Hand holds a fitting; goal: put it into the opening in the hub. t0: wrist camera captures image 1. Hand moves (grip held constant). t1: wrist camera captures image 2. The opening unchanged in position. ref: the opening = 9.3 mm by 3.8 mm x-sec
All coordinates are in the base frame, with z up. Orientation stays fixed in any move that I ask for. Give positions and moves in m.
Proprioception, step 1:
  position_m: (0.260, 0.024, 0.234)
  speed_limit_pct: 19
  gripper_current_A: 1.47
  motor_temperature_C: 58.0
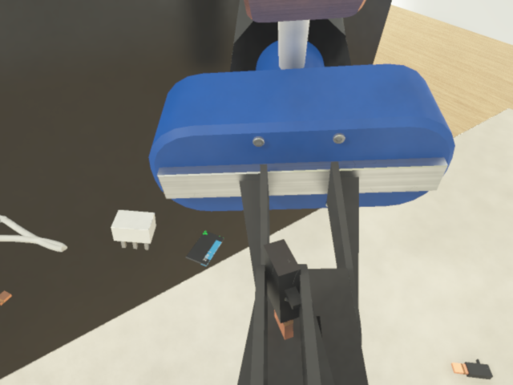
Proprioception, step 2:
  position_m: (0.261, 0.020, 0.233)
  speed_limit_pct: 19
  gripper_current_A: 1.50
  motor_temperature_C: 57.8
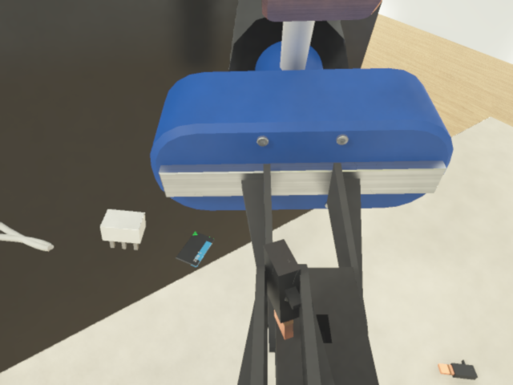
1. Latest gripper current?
1.50 A
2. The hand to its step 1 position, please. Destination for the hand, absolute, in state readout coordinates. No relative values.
(0.260, 0.024, 0.234)
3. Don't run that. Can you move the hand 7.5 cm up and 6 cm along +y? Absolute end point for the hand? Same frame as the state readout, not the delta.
(0.261, 0.080, 0.308)
